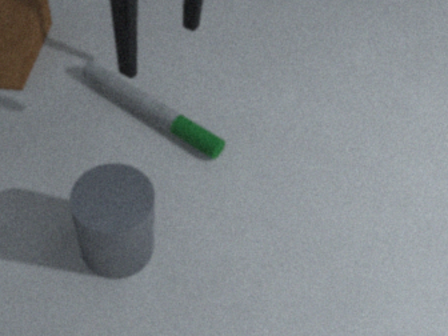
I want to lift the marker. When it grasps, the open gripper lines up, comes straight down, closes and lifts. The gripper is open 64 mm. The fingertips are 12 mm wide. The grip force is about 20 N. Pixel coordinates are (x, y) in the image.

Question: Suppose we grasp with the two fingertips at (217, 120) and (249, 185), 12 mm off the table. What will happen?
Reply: A finger catches its edge, and pushes it aside.
